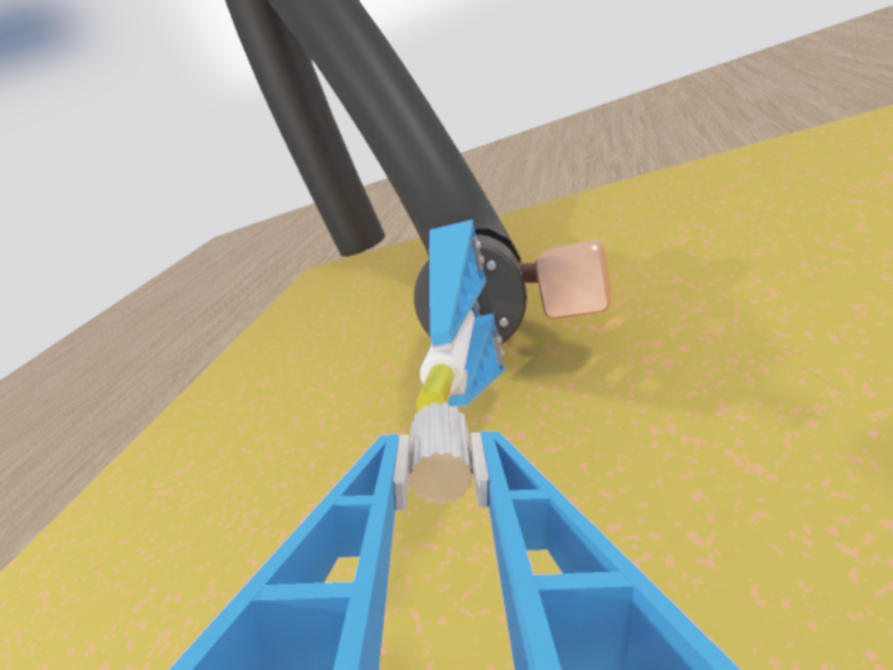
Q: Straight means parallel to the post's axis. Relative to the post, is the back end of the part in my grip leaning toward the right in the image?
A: Yes
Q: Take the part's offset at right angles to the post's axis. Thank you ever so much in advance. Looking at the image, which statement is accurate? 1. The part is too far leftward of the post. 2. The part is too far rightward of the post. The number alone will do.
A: 2
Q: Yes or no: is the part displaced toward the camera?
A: Yes
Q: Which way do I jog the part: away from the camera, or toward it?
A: away
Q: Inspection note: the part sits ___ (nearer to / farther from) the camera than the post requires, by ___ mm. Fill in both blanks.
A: Nearer to, 2.9 mm
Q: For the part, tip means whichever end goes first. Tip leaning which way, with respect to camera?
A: Toward the camera.
